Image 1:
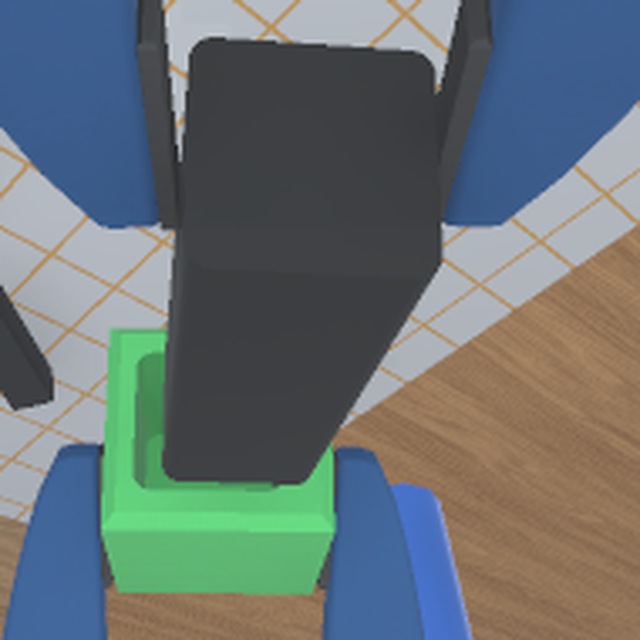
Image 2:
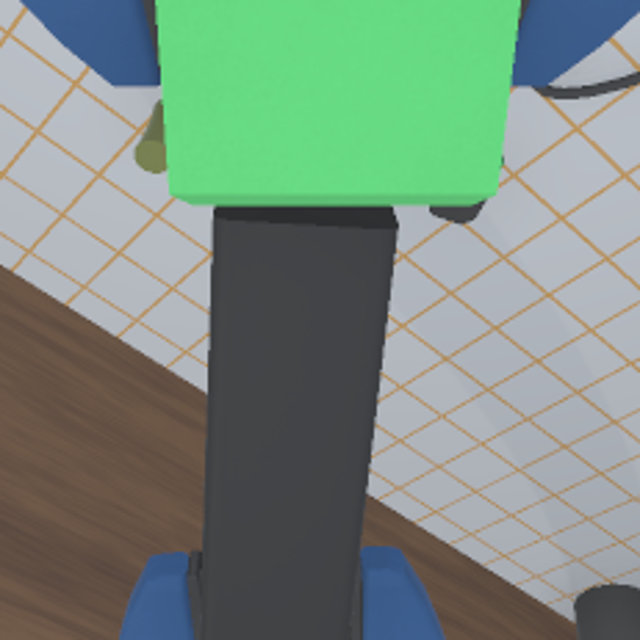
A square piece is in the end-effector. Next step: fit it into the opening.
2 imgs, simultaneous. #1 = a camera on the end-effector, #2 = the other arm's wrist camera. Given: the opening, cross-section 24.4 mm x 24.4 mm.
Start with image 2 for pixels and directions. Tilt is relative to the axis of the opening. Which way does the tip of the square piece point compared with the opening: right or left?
Right
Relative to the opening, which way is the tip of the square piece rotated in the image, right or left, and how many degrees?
Right, 3 degrees
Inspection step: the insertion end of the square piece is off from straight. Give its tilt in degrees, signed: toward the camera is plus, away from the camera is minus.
-6°
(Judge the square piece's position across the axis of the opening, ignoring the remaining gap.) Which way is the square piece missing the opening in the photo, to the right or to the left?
It's missing it to the left.
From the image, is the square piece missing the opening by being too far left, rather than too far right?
Yes
